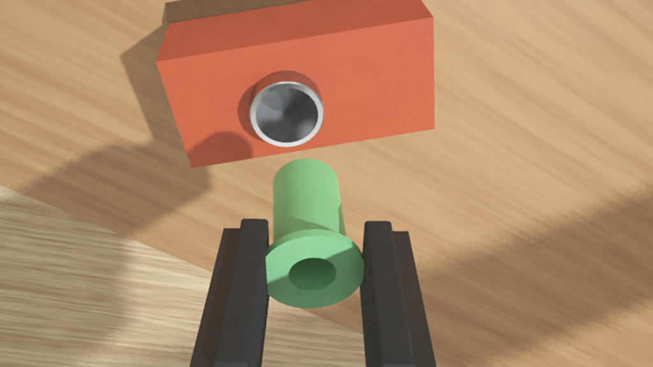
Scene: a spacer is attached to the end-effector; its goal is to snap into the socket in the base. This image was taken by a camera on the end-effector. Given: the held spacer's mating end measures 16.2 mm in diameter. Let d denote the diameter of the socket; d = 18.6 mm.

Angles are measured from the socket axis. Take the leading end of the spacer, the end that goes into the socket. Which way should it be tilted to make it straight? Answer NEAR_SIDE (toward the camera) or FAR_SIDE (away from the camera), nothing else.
FAR_SIDE
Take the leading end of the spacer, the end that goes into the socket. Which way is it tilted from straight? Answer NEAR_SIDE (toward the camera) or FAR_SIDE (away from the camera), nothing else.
NEAR_SIDE
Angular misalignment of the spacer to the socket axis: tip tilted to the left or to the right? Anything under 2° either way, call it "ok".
ok
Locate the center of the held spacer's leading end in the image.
(305, 184)
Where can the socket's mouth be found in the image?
(287, 116)
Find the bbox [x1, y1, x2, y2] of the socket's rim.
[255, 87, 318, 142]
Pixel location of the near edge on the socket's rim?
(284, 88)
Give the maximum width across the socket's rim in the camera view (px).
63
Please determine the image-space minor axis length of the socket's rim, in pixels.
55
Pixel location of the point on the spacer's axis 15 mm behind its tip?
(308, 225)
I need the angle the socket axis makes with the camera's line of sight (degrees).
29.4
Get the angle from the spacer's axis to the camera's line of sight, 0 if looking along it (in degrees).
38.6
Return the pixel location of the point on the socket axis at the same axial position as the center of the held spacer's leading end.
(293, 183)
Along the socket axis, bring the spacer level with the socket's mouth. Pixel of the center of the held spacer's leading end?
(297, 117)
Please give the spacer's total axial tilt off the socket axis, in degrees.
2.5
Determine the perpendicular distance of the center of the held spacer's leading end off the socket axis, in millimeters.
3.1
